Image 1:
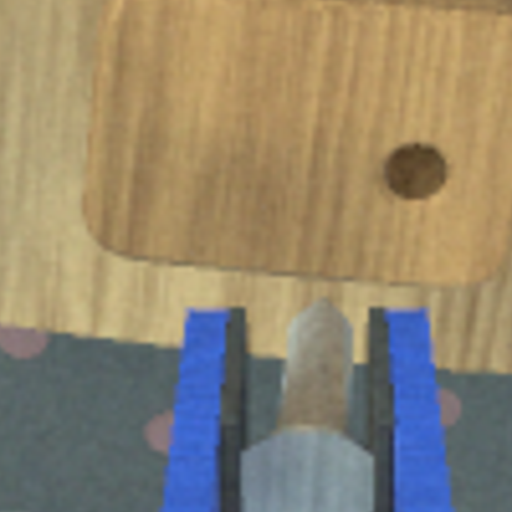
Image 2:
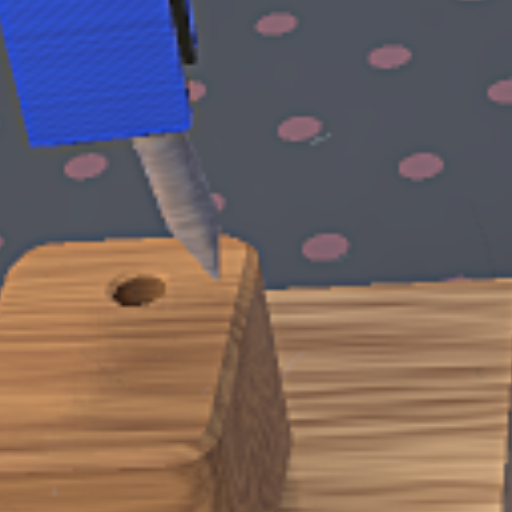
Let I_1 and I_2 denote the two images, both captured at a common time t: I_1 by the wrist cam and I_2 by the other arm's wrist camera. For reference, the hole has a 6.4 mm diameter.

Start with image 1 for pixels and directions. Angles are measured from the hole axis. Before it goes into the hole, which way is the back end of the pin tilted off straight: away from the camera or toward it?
The back end is tilted 8° toward the camera.

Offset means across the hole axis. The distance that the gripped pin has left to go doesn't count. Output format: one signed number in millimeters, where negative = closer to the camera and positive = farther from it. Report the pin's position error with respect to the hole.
10

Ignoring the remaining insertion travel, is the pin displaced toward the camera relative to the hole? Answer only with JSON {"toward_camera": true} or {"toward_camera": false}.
{"toward_camera": false}

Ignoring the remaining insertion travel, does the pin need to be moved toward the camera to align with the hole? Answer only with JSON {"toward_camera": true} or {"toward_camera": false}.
{"toward_camera": true}

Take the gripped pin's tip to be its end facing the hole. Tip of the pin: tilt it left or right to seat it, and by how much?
Left by 2°

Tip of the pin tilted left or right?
Right

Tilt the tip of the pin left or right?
Left

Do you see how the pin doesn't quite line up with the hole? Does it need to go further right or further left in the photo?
It needs to go further right.
